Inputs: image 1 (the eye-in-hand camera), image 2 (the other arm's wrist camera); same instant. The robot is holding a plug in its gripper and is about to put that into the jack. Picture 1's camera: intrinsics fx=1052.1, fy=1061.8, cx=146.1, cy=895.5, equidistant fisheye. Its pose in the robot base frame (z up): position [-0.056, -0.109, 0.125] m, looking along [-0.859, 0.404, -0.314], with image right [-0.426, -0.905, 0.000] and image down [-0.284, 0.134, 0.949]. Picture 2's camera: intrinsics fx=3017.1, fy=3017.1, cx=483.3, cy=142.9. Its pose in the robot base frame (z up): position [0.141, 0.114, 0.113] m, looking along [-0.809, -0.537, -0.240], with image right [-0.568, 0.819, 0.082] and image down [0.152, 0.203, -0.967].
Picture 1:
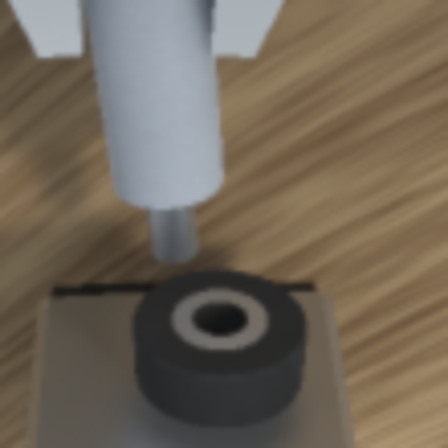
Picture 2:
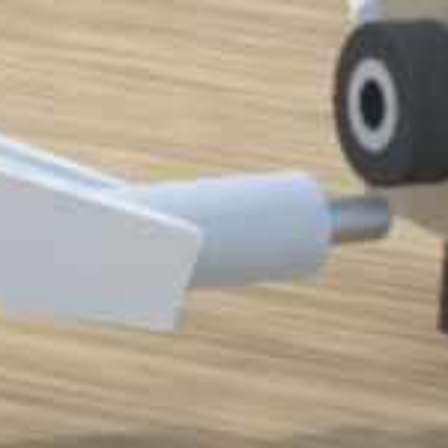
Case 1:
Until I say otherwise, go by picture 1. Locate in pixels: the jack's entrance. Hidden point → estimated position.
[220, 319]
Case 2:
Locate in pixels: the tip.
[175, 254]
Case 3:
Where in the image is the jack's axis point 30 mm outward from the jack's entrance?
[222, 83]
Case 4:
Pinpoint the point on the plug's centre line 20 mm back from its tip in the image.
[160, 111]
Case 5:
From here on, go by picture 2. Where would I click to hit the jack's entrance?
[372, 105]
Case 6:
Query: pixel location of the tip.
[383, 216]
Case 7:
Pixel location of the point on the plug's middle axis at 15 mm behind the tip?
[271, 227]
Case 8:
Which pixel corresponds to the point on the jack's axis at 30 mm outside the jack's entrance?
[135, 120]
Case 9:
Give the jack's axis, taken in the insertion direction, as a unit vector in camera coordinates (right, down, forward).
[0.84, -0.06, 0.54]
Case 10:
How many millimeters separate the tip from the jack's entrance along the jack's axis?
0.3 mm
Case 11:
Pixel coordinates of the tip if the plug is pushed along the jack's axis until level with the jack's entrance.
[385, 216]
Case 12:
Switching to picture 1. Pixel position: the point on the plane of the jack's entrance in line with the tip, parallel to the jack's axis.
[175, 256]
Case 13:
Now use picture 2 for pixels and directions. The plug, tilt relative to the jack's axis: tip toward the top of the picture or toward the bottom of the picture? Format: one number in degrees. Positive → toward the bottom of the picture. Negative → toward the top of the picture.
-1
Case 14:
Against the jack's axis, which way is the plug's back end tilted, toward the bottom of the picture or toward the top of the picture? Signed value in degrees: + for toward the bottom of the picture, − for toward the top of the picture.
1
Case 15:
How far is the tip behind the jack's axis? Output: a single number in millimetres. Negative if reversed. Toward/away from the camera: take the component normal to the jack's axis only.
-1.0
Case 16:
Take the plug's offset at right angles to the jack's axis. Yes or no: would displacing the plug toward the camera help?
No
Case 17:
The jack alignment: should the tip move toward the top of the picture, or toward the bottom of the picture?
Up
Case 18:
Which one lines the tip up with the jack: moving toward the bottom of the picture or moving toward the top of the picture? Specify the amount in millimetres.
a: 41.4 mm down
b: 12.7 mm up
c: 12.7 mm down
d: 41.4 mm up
b
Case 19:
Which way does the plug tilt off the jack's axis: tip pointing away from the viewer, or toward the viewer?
Away
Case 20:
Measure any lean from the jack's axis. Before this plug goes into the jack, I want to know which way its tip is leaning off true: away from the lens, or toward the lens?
Away from the lens
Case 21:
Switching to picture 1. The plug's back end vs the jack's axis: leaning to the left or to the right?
Left
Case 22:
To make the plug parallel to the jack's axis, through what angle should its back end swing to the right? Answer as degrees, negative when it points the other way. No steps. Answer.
3
